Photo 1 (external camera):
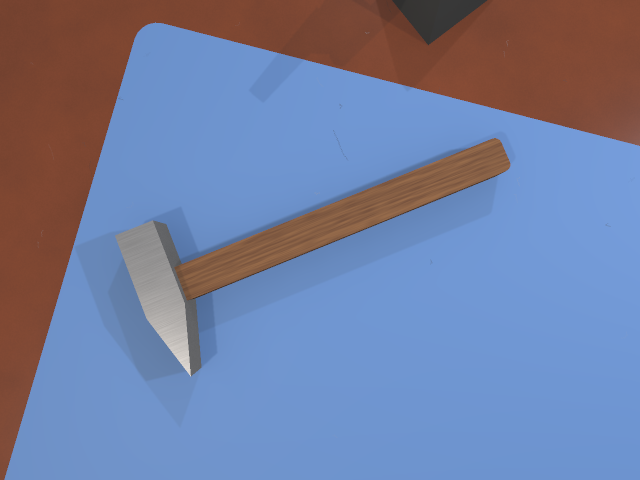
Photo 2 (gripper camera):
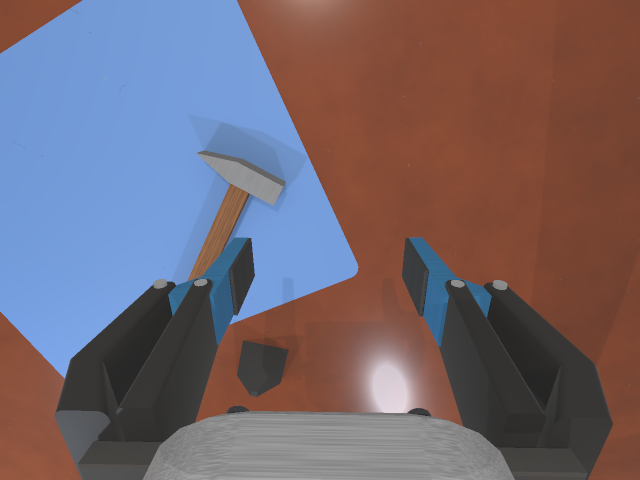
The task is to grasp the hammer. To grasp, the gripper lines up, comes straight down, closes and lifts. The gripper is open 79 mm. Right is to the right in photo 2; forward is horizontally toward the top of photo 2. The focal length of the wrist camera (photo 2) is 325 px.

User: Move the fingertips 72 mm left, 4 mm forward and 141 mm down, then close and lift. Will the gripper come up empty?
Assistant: No
